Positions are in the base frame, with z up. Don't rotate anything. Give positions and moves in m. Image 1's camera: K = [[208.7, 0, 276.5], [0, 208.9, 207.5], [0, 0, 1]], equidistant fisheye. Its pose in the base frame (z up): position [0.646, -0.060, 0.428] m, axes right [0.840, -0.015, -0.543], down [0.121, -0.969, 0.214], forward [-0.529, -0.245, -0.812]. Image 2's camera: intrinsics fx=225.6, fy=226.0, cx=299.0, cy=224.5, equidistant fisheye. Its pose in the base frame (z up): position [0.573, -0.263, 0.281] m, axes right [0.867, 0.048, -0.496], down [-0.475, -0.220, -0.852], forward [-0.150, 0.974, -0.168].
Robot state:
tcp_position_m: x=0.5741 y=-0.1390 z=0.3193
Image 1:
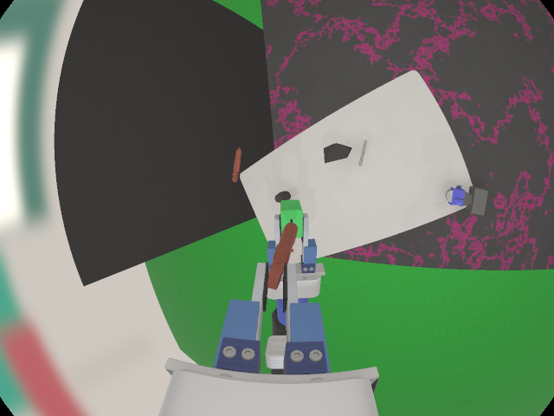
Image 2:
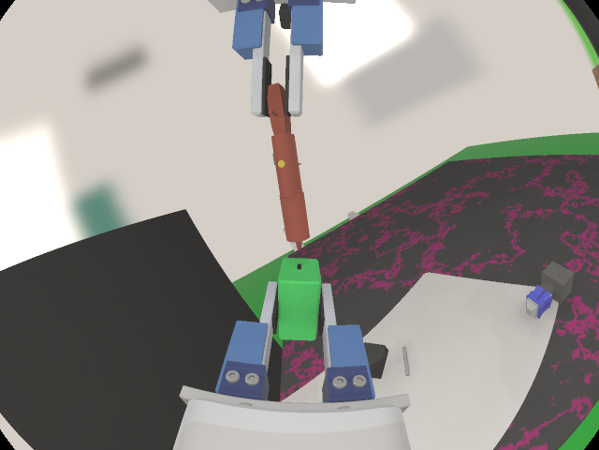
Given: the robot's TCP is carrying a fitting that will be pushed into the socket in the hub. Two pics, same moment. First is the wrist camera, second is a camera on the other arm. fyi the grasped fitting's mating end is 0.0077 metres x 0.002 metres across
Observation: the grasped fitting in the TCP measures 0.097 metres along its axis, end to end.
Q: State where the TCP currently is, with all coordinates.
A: x=0.5741 y=-0.1390 z=0.3193

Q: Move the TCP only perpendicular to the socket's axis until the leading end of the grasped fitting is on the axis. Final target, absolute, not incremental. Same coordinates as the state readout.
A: x=0.5741 y=-0.1391 z=0.3193

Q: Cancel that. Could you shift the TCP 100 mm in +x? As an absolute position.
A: x=0.6741 y=-0.1390 z=0.3193
